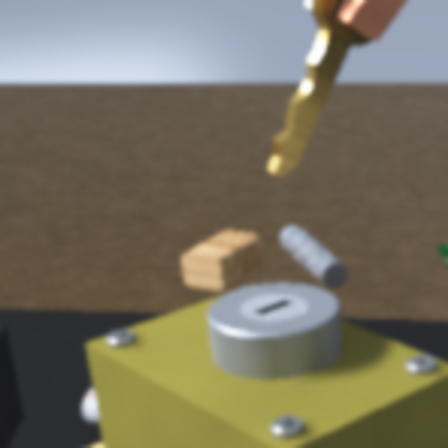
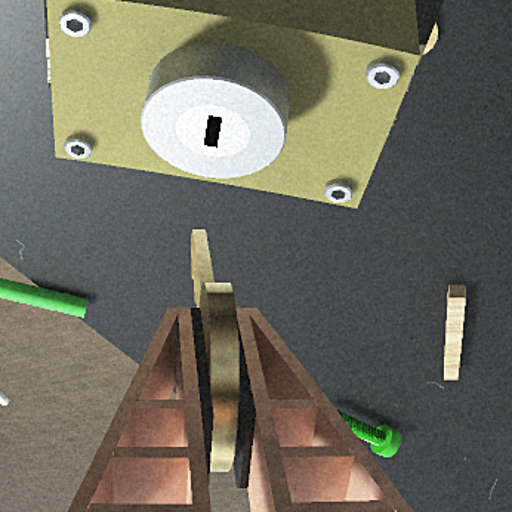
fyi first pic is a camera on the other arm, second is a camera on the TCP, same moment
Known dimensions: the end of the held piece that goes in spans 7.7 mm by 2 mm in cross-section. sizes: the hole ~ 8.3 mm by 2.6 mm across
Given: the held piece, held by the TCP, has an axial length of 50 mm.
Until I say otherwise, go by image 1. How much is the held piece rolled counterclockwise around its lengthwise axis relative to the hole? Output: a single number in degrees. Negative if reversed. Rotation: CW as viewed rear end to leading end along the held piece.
5

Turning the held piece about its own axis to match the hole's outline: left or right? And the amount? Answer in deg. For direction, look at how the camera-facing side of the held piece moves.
Left, 5°
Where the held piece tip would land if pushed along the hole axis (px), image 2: [217, 122]

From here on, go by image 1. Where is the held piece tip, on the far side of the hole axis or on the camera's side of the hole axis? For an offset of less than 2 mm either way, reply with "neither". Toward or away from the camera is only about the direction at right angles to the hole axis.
neither

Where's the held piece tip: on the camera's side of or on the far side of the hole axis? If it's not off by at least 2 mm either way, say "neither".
neither
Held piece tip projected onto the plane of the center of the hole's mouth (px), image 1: [284, 304]

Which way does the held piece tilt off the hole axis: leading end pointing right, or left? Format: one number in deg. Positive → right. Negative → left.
-29

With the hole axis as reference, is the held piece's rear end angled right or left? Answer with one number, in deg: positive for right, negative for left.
29
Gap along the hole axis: 2.8 cm
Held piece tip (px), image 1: [274, 173]
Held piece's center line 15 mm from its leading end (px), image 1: [307, 100]
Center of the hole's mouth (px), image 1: [273, 307]
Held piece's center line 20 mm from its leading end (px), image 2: [205, 303]
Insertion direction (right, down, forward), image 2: [0.16, -0.88, 0.45]
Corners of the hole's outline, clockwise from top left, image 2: [208, 114], [222, 117], [217, 147], [203, 145]
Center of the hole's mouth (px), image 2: [212, 131]
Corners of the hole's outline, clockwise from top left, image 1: [253, 311], [285, 299], [293, 303], [261, 315]
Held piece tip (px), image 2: [197, 244]
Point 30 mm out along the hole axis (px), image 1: [261, 163]

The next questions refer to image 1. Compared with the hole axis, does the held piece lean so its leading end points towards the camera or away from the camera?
Towards
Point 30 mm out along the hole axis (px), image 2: [190, 264]
